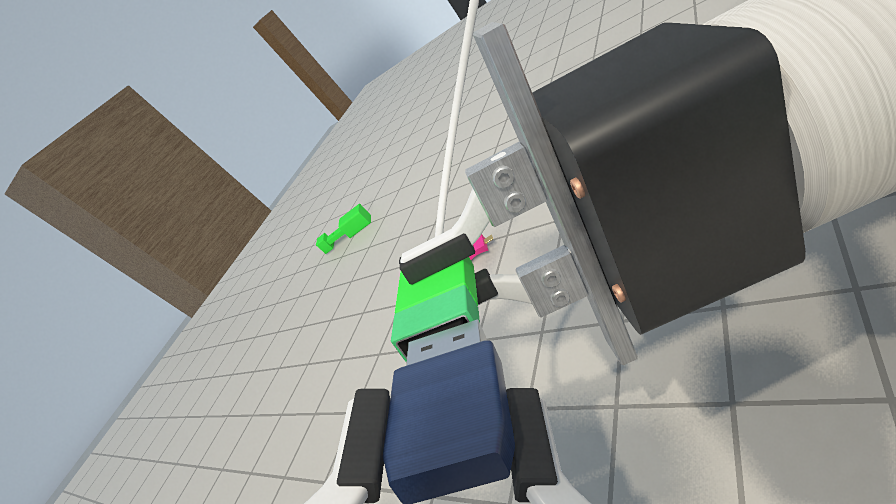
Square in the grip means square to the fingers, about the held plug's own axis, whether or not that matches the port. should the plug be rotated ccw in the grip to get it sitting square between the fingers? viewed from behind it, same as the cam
no

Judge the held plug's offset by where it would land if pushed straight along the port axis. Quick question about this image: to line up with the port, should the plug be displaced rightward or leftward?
It should be displaced leftward.

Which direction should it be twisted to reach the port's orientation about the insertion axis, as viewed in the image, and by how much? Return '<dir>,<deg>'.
counterclockwise,5

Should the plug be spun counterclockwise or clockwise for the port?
Counterclockwise

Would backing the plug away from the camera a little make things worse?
No

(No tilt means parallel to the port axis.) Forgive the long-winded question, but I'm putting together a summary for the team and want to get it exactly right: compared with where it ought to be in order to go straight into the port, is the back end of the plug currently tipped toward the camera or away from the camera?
Toward
